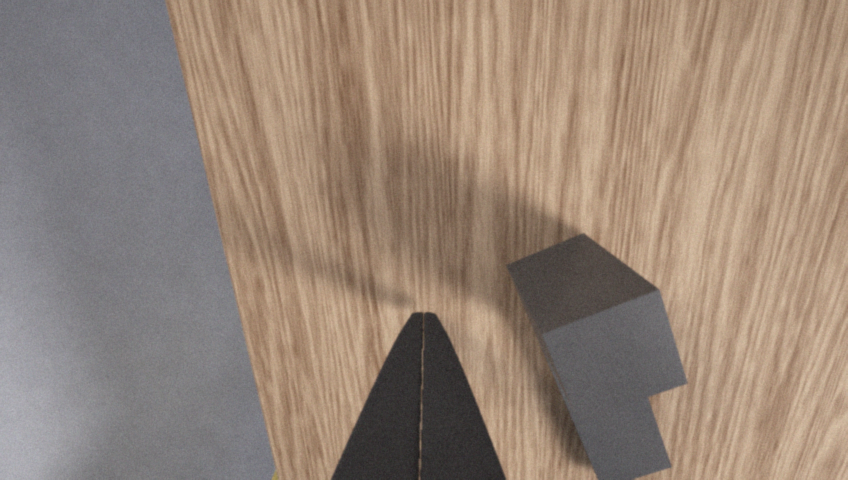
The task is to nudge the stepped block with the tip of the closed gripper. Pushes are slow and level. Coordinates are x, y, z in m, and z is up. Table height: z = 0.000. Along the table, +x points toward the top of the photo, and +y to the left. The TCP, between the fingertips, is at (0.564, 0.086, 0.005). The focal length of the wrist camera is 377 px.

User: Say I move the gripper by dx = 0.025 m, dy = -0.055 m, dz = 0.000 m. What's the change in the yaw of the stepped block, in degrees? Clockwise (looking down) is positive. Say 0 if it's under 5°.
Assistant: 28

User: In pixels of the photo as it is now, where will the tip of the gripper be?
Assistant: (556, 263)

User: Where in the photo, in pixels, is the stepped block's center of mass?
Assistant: (590, 348)
